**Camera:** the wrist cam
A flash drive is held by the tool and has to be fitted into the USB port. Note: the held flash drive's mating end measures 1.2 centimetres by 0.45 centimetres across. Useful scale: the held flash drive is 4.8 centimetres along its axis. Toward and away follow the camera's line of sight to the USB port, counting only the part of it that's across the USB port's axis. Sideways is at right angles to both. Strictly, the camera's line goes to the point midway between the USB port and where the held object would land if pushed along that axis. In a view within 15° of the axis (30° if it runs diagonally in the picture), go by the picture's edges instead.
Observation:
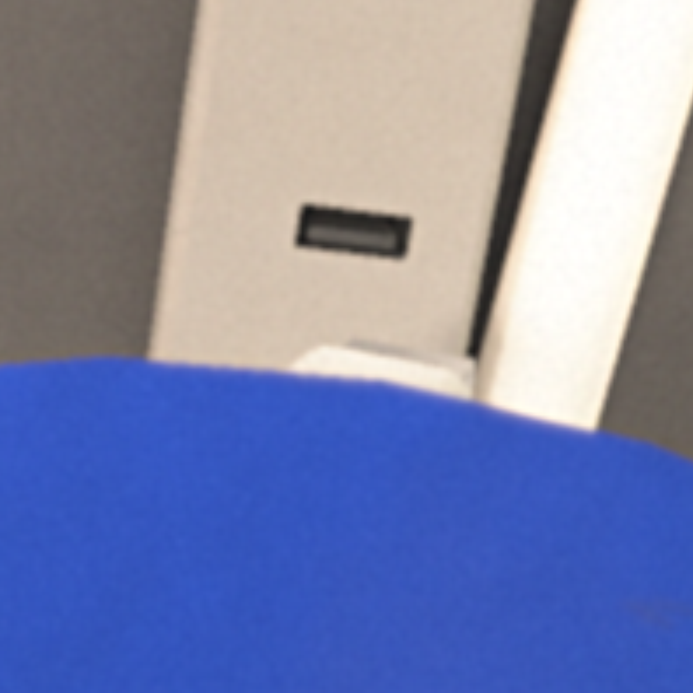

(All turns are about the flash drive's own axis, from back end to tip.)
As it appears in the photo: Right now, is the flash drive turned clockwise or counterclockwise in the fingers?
clockwise
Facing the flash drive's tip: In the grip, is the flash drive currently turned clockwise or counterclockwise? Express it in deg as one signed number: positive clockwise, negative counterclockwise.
-8
